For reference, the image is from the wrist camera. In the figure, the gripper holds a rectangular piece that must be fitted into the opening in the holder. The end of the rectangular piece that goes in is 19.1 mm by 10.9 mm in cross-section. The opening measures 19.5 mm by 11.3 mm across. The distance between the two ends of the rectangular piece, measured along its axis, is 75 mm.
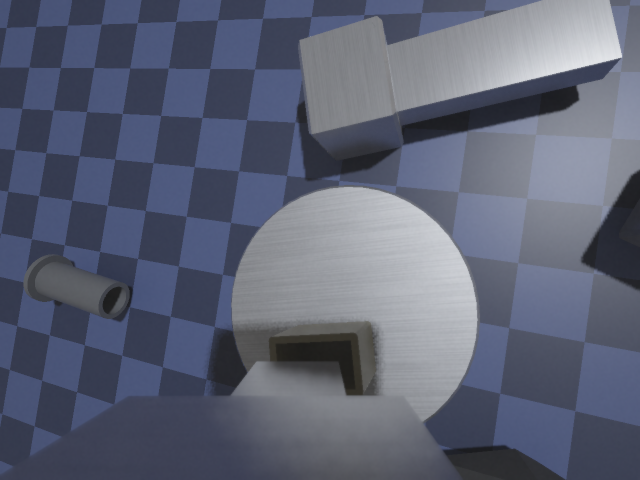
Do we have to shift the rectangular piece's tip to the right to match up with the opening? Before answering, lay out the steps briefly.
Tip at (297, 385), opening at (314, 365)
Gap along the axis ≈ 6.1 mm
Pushed straight in, it lands at (305, 378)
Its miss has a component of 8.4 px to the left
Scale that way ≈ 3.89 px/mm
Offset = 8.4 / 3.89 = 2.2 mm
=> Yes
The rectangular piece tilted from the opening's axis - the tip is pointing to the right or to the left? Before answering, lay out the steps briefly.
Tip at (297, 385)
30 mm back along its center line: (285, 440)
If it were straight, that would be at (231, 443)
The difference has a component of 51.2 px to the right
At about 5.98 px/mm, that's 51.2 / 5.98 = 8.6 mm
Its tail end leans asin(8.6 / 30) = 17° that way, so its tip points to the left
=> Left
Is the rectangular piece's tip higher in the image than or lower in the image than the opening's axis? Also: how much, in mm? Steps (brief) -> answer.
Tip at (297, 385), opening at (314, 365)
Gap along the axis ≈ 6.1 mm
Pushed straight in, it lands at (305, 378)
Its miss has a component of 13.5 px toward the bottom of the picture
Scale that way ≈ 4.17 px/mm
Offset = 13.5 / 4.17 = 3.2 mm
=> Lower, 3.2 mm
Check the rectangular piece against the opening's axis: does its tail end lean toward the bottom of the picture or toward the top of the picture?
Up
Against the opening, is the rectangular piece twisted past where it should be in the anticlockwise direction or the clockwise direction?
clockwise
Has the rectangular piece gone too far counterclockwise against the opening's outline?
No
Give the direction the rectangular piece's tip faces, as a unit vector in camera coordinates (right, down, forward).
[0.00, 0.10, 1.00]
